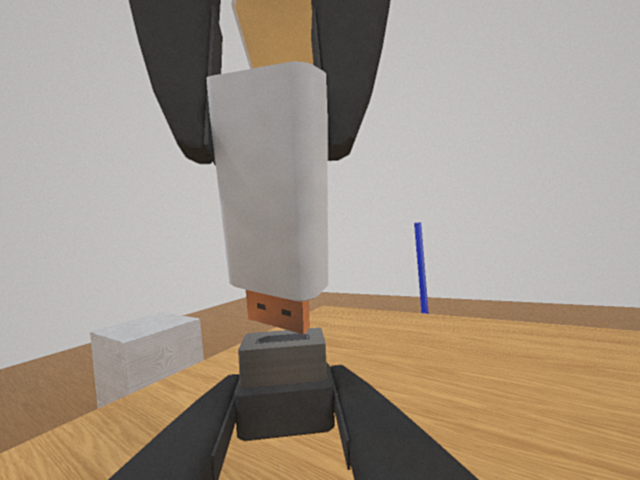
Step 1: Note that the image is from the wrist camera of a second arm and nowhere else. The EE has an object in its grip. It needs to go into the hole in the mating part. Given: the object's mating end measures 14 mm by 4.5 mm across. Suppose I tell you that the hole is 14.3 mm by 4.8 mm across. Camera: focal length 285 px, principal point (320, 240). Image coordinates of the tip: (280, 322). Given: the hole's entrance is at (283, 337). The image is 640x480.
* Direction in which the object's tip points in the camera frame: [0.02, 0.96, 0.28]
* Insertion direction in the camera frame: [0.05, 1.00, 0.01]
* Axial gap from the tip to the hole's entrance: 10.7 mm
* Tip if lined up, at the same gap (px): (281, 301)
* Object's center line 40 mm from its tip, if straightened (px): (271, 138)
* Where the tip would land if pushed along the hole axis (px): (283, 370)
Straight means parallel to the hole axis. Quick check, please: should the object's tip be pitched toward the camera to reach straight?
Yes
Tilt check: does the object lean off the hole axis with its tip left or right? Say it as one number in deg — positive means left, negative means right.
-0.5
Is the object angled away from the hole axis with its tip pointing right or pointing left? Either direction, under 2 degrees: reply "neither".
neither
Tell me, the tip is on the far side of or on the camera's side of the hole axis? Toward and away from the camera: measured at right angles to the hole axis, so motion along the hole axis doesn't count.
Camera's side
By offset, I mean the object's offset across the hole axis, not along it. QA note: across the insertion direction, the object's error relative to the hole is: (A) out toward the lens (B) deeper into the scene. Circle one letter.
A
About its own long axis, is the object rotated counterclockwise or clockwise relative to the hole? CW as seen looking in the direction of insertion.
Clockwise
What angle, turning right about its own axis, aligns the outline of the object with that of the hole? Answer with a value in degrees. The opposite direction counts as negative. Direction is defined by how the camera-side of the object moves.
31.0
